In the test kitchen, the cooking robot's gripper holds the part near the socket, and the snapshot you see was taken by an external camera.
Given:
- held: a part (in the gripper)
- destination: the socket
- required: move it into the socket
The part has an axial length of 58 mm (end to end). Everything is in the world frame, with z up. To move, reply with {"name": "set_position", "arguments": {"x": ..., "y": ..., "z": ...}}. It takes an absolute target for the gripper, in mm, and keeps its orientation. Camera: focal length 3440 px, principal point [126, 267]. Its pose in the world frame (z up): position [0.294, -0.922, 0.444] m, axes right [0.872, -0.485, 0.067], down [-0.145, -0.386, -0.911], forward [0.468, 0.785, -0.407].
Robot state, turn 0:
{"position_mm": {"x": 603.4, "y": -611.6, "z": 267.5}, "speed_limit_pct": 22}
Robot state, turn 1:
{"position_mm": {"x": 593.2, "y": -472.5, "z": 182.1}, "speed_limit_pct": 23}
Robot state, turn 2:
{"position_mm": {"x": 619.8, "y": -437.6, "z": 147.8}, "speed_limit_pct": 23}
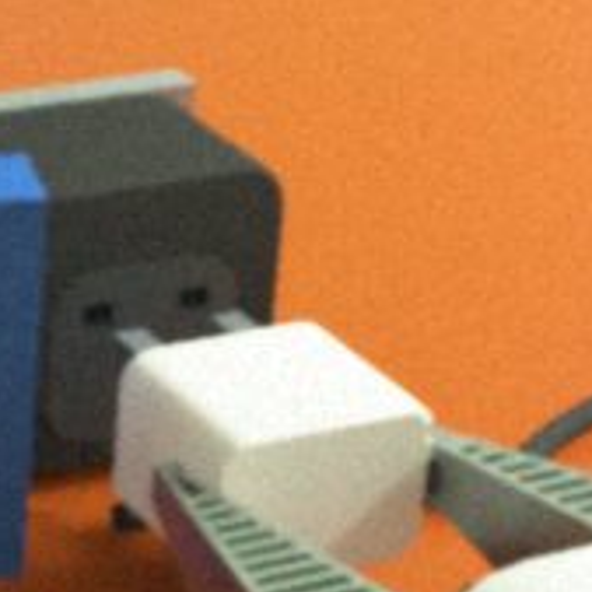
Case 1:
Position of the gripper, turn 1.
{"x": 593.2, "y": -472.5, "z": 182.1}
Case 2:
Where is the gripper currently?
{"x": 619.8, "y": -437.6, "z": 147.8}
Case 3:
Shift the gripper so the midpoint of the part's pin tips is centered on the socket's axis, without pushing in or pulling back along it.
{"name": "set_position", "arguments": {"x": 619.9, "y": -437.6, "z": 147.9}}
